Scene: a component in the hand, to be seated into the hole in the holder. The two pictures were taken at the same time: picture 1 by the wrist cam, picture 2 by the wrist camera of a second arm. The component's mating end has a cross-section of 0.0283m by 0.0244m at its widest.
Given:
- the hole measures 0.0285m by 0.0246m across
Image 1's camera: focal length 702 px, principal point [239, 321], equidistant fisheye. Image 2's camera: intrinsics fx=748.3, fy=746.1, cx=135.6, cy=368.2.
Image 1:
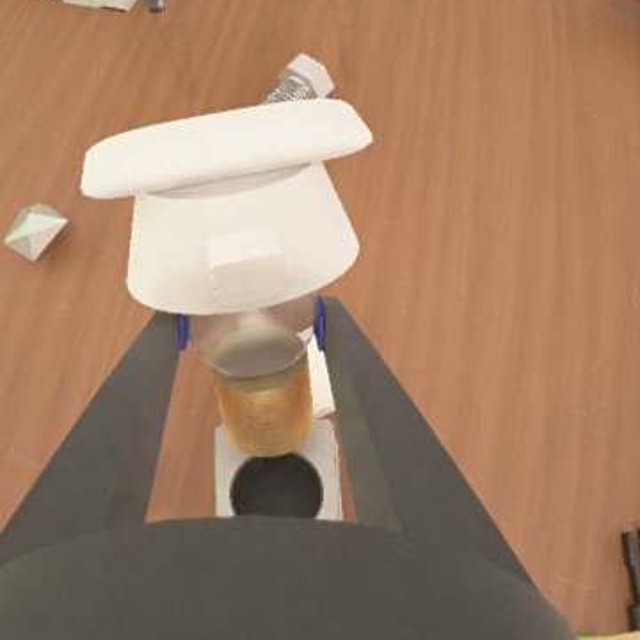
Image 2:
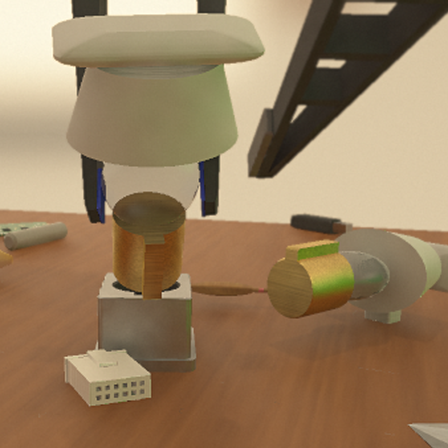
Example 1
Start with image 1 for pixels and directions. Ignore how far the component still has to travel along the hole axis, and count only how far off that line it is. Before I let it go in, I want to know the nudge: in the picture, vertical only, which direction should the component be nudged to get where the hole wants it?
Down

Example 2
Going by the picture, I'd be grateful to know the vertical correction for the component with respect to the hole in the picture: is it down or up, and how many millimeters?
Down, 17.6 mm

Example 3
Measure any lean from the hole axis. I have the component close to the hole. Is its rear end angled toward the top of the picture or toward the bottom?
Top

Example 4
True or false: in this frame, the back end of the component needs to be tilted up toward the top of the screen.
False

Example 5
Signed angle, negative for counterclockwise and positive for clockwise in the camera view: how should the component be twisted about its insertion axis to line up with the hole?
9°

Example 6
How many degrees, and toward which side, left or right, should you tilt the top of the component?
3 degrees, right

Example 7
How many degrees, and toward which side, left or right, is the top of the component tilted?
3 degrees, left
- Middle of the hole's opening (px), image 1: [276, 493]
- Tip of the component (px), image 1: [269, 424]
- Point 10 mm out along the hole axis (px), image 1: [274, 488]
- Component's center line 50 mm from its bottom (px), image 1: [244, 273]
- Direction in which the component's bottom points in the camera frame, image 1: [0.14, 0.77, 0.63]
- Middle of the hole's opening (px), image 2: [146, 284]
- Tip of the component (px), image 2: [146, 270]
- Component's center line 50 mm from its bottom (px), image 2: [152, 144]
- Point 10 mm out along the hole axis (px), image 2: [146, 258]
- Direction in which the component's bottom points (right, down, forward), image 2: [-0.02, 0.67, 0.74]
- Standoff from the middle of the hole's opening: 9.2 mm
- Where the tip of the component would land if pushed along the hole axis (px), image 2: [146, 296]
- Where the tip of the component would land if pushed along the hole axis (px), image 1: [271, 431]
